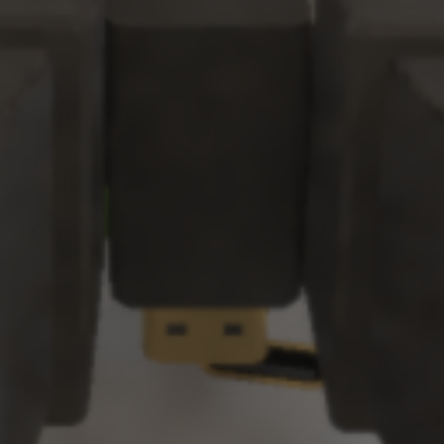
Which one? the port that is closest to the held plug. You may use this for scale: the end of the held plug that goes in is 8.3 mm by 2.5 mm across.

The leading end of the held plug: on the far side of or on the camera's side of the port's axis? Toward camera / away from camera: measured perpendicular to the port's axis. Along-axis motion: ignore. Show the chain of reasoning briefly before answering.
Tip at (204, 352), port at (265, 361)
Gap along the axis ≈ 1.6 mm
Pushed straight in, it lands at (203, 367)
Its miss has a component of 12.0 px towards the camera
Scale that way ≈ 11.78 px/mm
Offset = 12.0 / 11.78 = 1.0 mm
Answer: camera's side
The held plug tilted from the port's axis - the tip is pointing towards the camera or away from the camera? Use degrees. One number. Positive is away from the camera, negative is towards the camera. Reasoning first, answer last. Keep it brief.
If it were straight, the held plug would be seen about 39° from end-on
It's seen about 45° from end-on
Its back end leans 45 - 39 = 6° away from the camera, so its tip points towards the camera
Answer: -6
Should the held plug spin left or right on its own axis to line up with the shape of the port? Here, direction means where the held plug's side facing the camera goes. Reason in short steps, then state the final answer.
Across its tip, its midline runs from (143, 351) to (265, 352)
Matched to the port, that would run from (144, 345) to (265, 358)
So it's rolled about 8° right
Answer: left
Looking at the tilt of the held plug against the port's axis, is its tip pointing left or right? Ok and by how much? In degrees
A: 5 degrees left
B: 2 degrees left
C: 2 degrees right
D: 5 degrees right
C
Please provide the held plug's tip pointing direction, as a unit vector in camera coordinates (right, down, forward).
[0.01, 0.84, 0.53]
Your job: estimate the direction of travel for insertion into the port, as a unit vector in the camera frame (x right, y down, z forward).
[-0.01, 0.79, 0.62]
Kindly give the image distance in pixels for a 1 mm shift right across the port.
14.8
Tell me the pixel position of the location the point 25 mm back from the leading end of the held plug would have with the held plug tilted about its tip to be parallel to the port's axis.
(219, 65)
